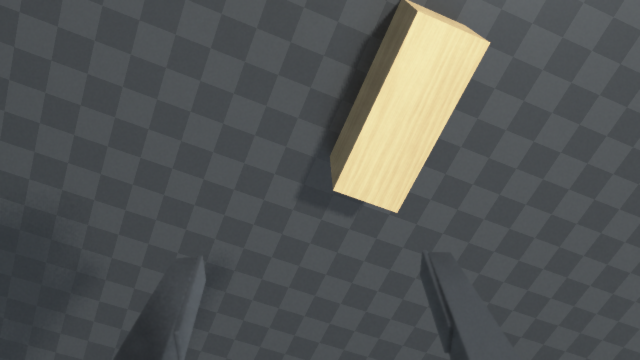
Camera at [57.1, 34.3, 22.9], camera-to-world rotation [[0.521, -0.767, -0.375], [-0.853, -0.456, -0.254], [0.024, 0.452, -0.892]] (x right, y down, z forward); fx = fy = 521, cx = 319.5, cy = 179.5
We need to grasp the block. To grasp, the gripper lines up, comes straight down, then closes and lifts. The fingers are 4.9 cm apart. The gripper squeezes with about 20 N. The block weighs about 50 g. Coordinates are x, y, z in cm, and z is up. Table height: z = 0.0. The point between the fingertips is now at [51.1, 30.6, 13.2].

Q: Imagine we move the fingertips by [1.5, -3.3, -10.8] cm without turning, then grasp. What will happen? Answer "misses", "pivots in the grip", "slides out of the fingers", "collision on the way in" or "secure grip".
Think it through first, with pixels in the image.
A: Open fingertips: [337, 117] and [454, 115]
Their height above the table: 2.4 cm
Way in: clear.
The fingers overlap it by 1.1 cm from their tips.
Width at the pads: 3.5 cm
Once gripped, the pads press on it about 20° from head-on.
Weight: about 50 g
Center of mass: [399, 107], 0.2 cm horizontally from the middle of where it's gripped
The pads can hold that.
Answer: secure grip

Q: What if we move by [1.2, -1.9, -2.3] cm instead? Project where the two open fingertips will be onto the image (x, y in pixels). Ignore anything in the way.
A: [304, 212] and [488, 208]
